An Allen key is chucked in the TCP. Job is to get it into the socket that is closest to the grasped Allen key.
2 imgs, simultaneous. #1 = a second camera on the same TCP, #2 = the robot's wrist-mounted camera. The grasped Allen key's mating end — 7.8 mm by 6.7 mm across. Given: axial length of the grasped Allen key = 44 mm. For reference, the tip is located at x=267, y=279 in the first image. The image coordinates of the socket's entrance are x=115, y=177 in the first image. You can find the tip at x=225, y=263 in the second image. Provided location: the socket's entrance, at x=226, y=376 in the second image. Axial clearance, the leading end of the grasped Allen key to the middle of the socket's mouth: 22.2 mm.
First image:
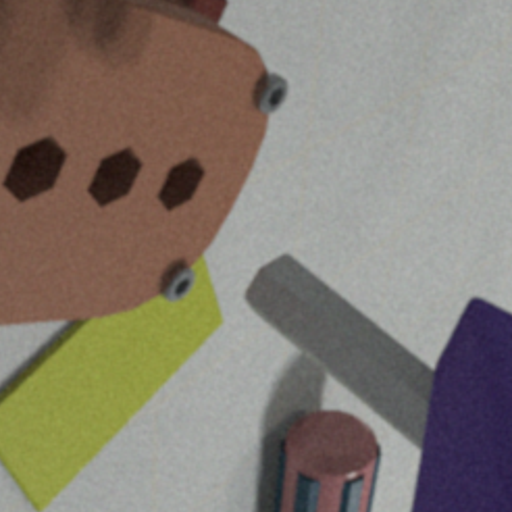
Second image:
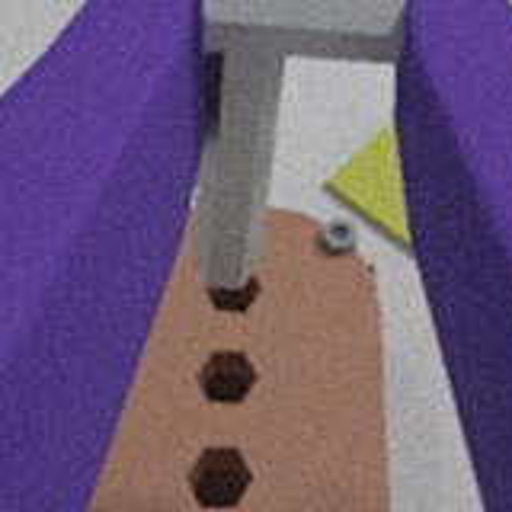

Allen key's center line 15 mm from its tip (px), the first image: x=368, y=362
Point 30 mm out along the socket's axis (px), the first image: x=315, y=318
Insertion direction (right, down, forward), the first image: [-0.80, -0.53, 0.28]
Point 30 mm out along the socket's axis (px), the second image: x=223, y=230
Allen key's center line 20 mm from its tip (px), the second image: x=236, y=150
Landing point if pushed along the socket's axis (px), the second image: x=227, y=367
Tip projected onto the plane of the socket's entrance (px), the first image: x=122, y=178
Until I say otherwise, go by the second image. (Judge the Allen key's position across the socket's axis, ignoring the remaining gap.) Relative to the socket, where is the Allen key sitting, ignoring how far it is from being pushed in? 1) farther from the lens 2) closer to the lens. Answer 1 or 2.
1
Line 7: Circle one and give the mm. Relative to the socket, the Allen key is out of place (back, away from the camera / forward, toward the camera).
Back, away from the camera, 1.2 mm
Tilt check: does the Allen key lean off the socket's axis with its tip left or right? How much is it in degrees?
4.0 deg left
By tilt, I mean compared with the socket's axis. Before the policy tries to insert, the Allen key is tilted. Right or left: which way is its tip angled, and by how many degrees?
Left, 4.0 degrees
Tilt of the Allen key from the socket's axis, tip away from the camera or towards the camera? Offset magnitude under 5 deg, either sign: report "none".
none
